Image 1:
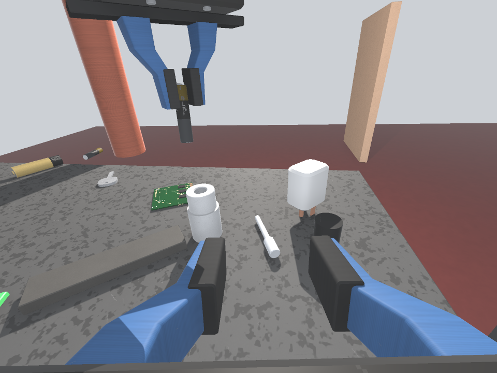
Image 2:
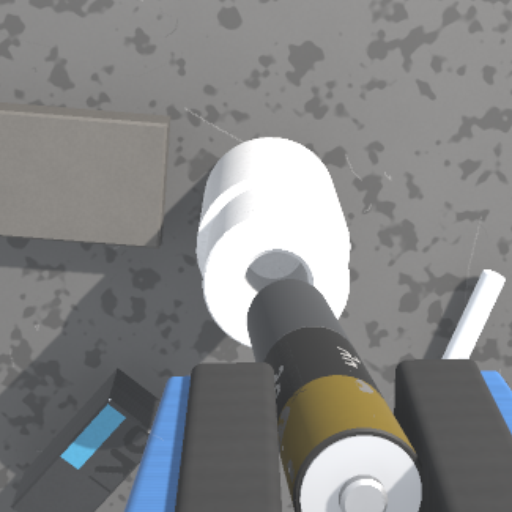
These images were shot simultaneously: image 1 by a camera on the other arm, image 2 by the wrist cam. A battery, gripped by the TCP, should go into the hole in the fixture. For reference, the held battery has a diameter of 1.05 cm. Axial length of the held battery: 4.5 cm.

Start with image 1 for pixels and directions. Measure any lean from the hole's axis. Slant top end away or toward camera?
toward

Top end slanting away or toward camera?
away

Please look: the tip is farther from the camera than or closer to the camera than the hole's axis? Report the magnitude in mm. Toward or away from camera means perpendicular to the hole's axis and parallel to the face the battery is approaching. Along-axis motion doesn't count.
farther, 11.4 mm

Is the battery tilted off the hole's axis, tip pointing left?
yes

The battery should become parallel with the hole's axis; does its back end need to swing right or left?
left
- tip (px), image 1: x=187, y=142
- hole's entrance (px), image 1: x=200, y=190
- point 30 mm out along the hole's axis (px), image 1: x=194, y=158
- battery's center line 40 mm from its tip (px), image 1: x=180, y=90
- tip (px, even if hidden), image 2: x=288, y=319
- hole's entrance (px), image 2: x=276, y=284
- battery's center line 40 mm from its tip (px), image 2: x=351, y=470
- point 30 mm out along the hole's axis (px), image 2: x=282, y=366
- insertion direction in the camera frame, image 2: [-0.01, -0.22, 0.98]
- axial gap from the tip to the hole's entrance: 41.1 mm
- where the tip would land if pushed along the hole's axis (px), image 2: x=277, y=217
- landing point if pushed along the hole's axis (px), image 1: x=195, y=185
